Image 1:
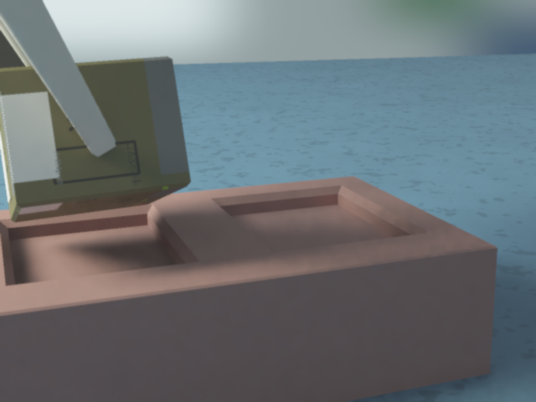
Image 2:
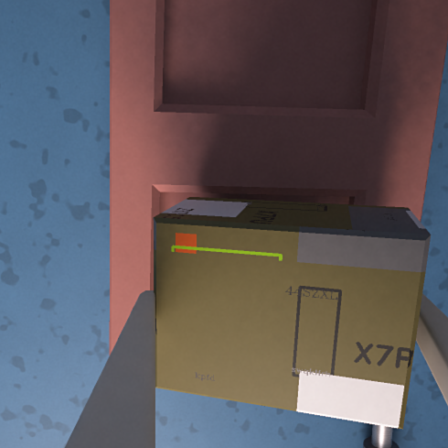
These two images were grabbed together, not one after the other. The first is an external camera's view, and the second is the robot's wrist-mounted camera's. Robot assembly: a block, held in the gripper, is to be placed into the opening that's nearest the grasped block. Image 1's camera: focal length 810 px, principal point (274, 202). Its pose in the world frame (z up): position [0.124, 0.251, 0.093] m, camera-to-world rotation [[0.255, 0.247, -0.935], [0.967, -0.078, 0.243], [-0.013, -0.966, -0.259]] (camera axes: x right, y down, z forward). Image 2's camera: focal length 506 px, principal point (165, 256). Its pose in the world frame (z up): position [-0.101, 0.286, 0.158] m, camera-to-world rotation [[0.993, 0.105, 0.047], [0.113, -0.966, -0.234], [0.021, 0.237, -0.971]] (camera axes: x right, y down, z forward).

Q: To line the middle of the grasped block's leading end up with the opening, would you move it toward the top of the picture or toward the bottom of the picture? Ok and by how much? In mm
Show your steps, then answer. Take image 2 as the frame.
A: Leading end at (287, 277), opening at (254, 268)
Gap along the axis ≈ 9.8 mm
Pushed straight in, it lands at (277, 266)
Its miss has a component of 1.9 px toward the top of the picture
Scale that way ≈ 3.78 px/mm
Offset = 1.9 / 3.78 = 0.5 mm
Answer: 0.5 mm down
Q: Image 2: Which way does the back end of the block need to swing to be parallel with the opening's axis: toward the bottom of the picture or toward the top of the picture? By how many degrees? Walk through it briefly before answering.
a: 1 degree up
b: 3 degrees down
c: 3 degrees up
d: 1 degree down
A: Leading end at (287, 277)
20 mm back along its center line: (279, 306)
If it were straight, that would be at (313, 305)
The difference has a component of 2.5 px toward the bottom of the picture
At about 4.75 px/mm, that's 2.5 / 4.75 = 0.5 mm
Its back end leans asin(0.5 / 20) = 1° that way, so its leading end points toward the top of the picture
Answer: a
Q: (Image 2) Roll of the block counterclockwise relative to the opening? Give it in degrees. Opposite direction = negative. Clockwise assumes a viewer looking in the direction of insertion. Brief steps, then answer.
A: Across its leading end, its midline runs from (193, 268) to (393, 286)
Matched to the opening, that would run from (193, 266) to (392, 289)
So it's rolled about 1° counterclockwise
Answer: +1
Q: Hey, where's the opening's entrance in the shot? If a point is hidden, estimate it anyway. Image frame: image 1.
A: (90, 238)
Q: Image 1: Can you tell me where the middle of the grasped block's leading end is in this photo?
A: (93, 206)
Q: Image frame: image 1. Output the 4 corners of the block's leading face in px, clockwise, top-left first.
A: (21, 208), (186, 186), (147, 204), (14, 222)
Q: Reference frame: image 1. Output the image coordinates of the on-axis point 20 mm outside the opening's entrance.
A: (84, 159)
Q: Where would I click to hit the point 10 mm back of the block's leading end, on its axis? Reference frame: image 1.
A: (87, 164)
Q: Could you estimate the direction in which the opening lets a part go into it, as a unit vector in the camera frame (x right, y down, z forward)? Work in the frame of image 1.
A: [0.01, 0.97, 0.26]
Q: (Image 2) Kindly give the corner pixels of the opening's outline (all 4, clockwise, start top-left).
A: (159, 192), (357, 197), (341, 338), (156, 335)
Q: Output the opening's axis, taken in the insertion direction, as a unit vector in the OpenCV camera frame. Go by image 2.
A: [-0.02, -0.24, 0.97]
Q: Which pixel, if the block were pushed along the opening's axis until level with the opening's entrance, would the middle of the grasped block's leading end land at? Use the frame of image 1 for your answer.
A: (96, 245)
